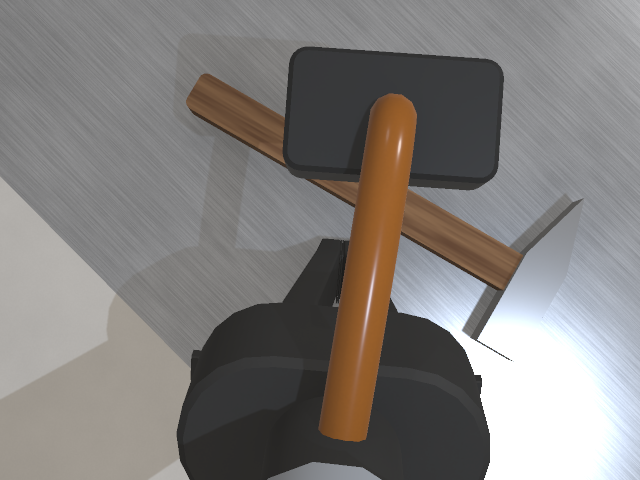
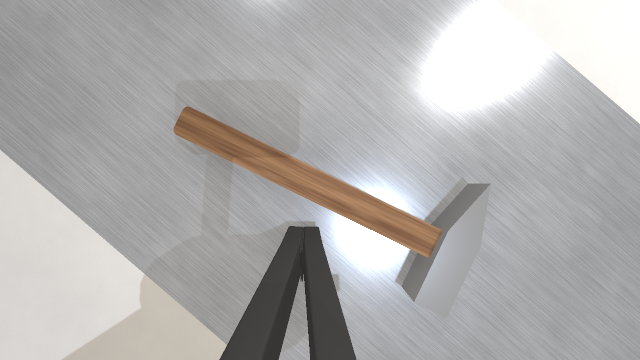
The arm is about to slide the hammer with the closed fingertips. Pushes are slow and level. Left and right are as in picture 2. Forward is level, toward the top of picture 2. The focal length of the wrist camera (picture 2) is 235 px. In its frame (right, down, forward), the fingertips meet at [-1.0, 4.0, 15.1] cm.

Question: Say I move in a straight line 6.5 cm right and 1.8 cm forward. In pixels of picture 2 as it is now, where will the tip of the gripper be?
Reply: [403, 214]

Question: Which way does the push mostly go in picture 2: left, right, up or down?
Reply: right

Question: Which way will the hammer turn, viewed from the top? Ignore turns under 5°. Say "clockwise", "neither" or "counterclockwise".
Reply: clockwise

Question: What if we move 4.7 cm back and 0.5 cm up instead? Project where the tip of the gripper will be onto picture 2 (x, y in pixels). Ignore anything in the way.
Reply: [303, 320]

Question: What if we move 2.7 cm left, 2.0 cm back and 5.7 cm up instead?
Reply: [226, 329]

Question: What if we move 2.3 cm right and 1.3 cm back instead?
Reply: [338, 262]
